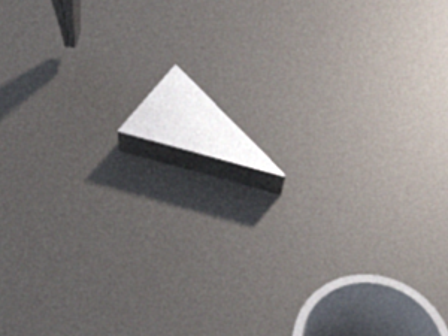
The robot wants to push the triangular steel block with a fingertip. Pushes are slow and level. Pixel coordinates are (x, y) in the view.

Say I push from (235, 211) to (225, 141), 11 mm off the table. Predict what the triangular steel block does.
It slides, and turns counterclockwise by about 30° (seen from above).
